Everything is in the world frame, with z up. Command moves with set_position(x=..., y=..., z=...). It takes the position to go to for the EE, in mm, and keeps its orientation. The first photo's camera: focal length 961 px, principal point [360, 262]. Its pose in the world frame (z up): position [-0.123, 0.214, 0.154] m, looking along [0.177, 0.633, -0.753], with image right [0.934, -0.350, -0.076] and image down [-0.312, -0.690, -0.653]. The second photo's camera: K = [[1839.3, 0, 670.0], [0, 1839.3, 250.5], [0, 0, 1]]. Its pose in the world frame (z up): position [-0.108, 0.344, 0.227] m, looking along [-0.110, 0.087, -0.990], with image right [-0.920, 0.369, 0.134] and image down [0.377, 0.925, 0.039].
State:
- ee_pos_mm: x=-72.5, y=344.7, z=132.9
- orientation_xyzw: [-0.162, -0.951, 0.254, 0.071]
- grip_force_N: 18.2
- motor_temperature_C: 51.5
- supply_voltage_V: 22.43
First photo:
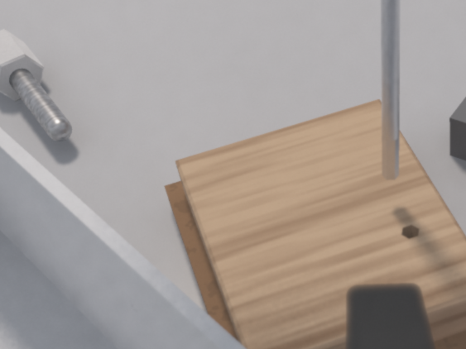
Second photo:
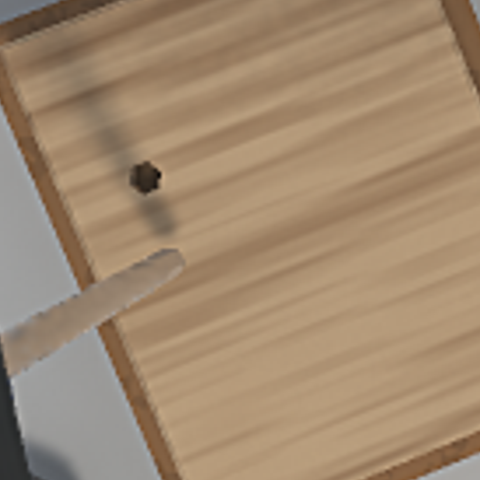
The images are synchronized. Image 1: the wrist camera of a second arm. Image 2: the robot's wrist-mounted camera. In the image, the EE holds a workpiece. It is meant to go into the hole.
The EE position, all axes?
x=-72.5, y=344.7, z=132.9

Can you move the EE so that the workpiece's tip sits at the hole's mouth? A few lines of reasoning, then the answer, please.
Now at x=-72.5, y=344.7, z=132.9
Move by x=-0.1, y=-9.7, z=-6.5
x: -72.5 - 0.1 = -72.6
y: 344.7 - 9.7 = 335.0
z: 132.9 - 6.5 = 126.4
Final answer: set_position(x=-72.6, y=335.0, z=126.4)

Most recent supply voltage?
22.43 V

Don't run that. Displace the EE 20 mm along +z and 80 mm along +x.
set_position(x=7.5, y=344.7, z=152.9)
